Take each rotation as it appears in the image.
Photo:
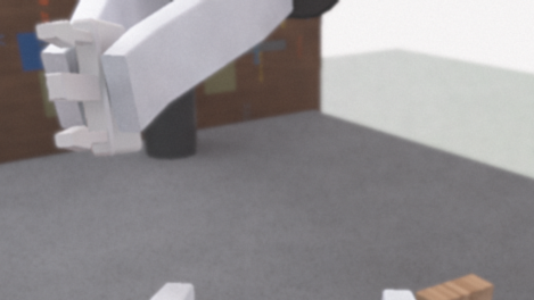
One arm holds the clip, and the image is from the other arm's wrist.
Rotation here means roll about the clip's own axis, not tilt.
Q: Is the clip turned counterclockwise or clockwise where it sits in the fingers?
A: Counterclockwise
